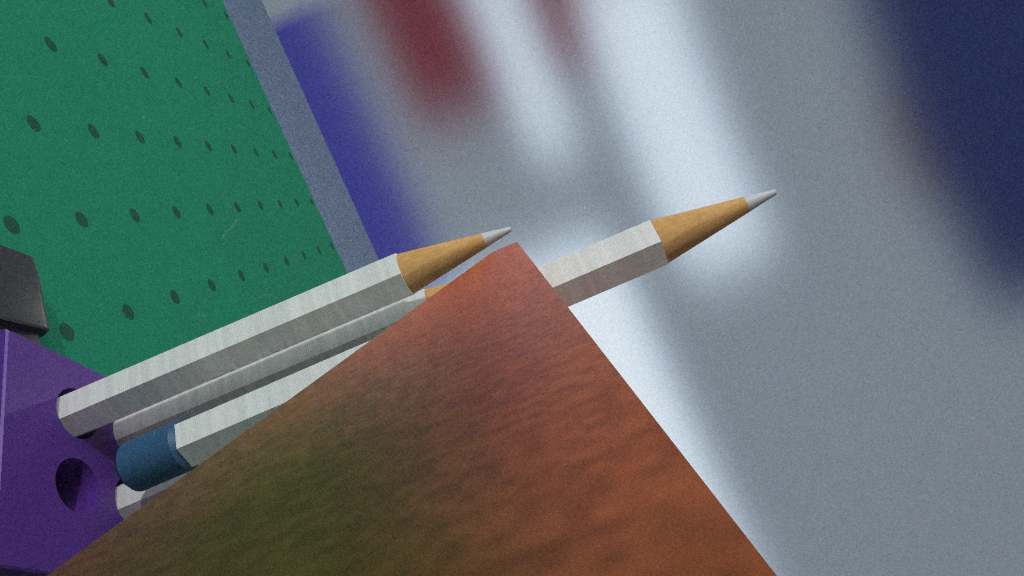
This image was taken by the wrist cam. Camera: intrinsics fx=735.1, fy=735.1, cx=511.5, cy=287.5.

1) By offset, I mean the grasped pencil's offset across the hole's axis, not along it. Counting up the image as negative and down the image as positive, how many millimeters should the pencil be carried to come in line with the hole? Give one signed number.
-1 mm
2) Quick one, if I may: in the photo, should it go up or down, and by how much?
Up, 1 mm
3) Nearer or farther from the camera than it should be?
nearer
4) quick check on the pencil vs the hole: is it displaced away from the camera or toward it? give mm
toward the camera, 1 mm
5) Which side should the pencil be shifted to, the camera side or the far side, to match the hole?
The far side, 1 mm.
